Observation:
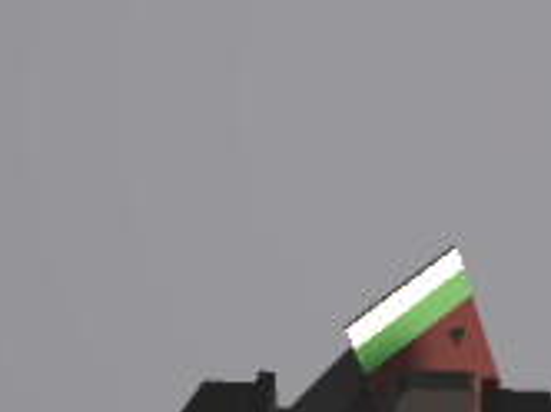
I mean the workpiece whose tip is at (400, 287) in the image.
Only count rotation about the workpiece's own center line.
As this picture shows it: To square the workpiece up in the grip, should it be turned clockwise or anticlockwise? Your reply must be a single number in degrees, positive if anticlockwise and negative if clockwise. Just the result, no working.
-28
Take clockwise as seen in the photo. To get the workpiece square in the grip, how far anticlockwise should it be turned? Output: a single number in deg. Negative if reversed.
-28
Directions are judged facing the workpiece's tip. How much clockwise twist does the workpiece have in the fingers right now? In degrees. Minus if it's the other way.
-28
